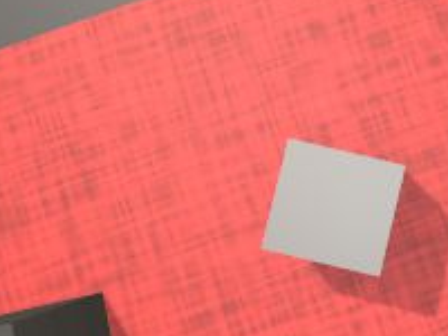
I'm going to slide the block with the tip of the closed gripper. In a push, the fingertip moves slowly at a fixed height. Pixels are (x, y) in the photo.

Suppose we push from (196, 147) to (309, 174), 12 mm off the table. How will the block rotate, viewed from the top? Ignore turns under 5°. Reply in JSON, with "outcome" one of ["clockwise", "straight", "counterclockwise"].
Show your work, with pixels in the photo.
In the photo, it goes mostly right.
The center of mass is at (341, 204).
The push's line passes above the center of mass.
Pushing right, above the center of mass, turns it clockwise.
Answer: {"outcome": "clockwise"}
